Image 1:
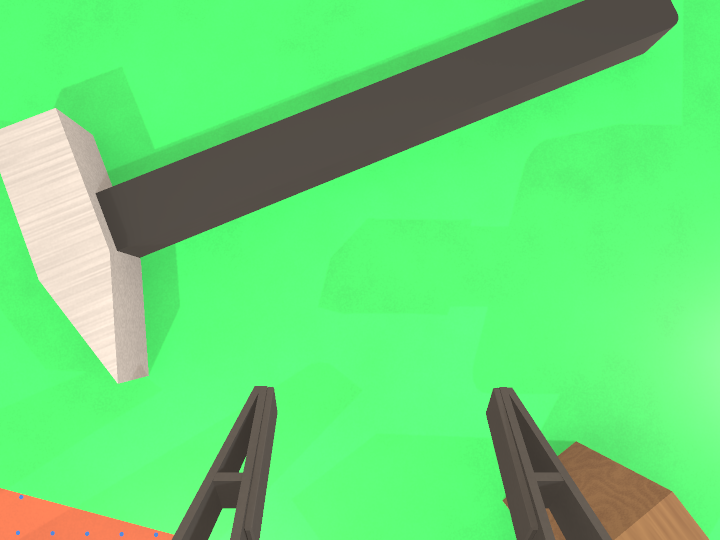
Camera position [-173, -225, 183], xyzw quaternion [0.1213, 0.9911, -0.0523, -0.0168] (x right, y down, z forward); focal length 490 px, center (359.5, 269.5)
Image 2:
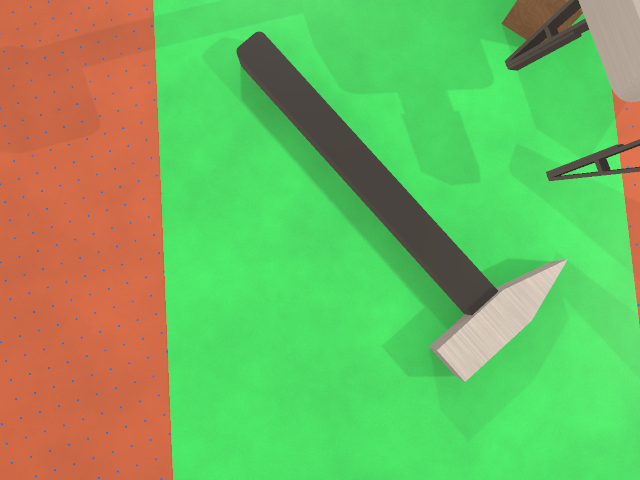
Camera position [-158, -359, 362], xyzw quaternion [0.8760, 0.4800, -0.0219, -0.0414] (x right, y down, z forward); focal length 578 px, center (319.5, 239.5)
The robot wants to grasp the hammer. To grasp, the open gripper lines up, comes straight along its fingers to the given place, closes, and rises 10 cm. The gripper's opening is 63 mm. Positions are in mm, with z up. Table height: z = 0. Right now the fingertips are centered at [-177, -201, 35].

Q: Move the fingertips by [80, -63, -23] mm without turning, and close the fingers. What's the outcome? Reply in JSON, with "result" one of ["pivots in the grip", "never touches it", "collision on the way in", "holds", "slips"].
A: {"result": "holds"}

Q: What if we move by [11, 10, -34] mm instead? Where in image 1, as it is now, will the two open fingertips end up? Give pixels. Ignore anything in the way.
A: [265, 419] and [439, 419]
